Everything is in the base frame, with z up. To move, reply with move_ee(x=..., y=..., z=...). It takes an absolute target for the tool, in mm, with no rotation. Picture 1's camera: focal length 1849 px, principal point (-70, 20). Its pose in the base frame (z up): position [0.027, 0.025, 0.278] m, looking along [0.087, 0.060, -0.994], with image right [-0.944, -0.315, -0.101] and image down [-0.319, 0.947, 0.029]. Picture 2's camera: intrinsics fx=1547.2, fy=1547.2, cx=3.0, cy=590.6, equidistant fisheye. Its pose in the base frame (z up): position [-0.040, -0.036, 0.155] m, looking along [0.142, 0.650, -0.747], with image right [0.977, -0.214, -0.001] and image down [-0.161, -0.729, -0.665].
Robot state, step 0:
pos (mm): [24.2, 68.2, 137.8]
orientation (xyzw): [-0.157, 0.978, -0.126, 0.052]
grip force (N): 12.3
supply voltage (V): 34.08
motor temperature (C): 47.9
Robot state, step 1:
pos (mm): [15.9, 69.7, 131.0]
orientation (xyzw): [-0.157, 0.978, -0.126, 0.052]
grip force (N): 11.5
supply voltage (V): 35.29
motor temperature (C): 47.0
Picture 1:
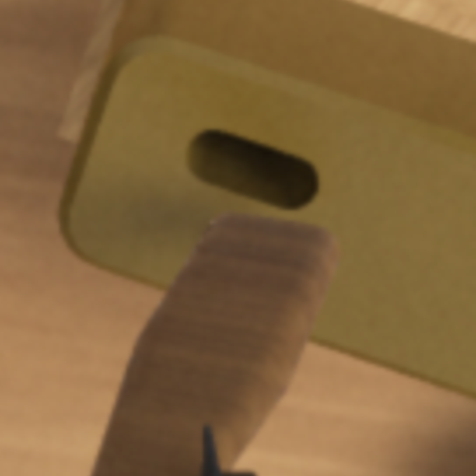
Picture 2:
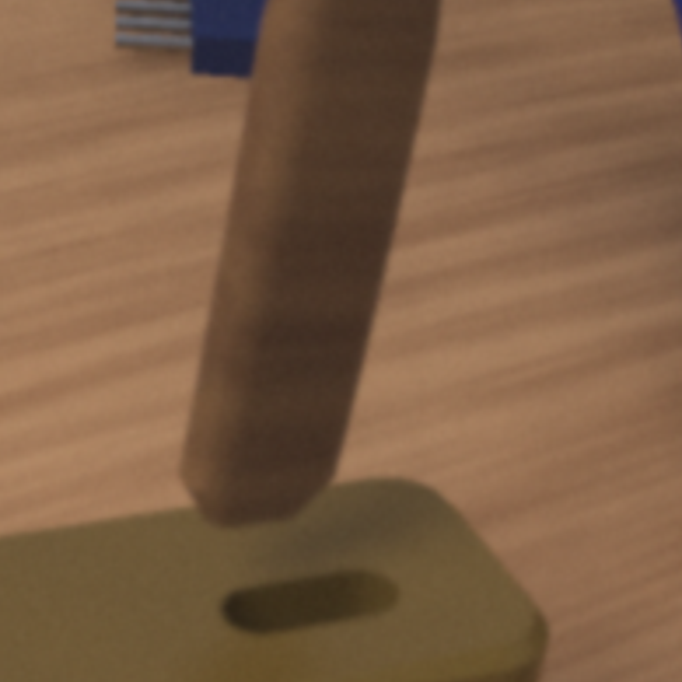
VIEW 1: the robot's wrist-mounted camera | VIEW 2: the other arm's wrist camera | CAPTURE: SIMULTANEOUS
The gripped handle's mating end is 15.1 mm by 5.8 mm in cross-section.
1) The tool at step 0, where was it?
[24.2, 68.2, 137.8]
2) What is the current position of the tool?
[15.9, 69.7, 131.0]
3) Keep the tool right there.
move_ee(x=15.9, y=69.7, z=131.0)
